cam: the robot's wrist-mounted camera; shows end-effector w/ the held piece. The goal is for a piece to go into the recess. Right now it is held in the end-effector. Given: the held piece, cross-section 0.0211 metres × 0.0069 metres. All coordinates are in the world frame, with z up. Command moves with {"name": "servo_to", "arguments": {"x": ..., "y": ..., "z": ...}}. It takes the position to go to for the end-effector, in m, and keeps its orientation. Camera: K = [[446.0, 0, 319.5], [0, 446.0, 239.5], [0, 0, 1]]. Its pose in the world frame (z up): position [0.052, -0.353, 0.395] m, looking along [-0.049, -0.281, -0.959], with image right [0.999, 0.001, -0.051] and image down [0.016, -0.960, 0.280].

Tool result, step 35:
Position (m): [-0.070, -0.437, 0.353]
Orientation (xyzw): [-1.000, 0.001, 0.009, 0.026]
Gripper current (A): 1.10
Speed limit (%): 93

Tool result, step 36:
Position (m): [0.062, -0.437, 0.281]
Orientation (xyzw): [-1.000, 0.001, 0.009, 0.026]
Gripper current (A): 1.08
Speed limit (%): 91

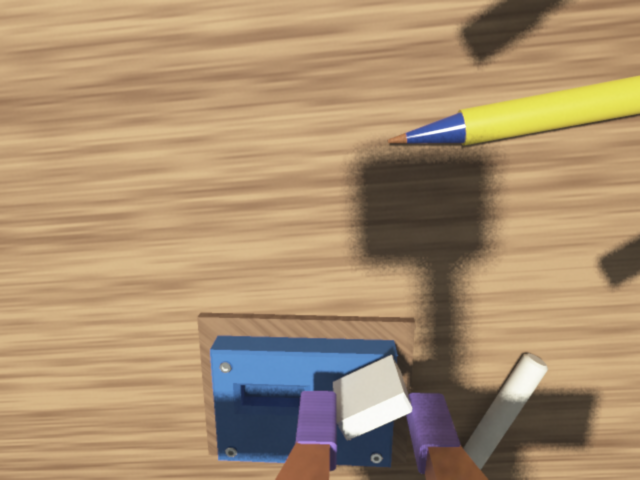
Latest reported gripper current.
1.08 A
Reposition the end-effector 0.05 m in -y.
{"name": "servo_to", "arguments": {"x": 0.062, "y": -0.487, "z": 0.281}}
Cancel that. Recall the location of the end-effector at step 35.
[-0.070, -0.437, 0.353]
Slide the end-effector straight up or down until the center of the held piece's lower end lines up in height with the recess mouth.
{"name": "servo_to", "arguments": {"x": 0.062, "y": -0.437, "z": 0.278}}
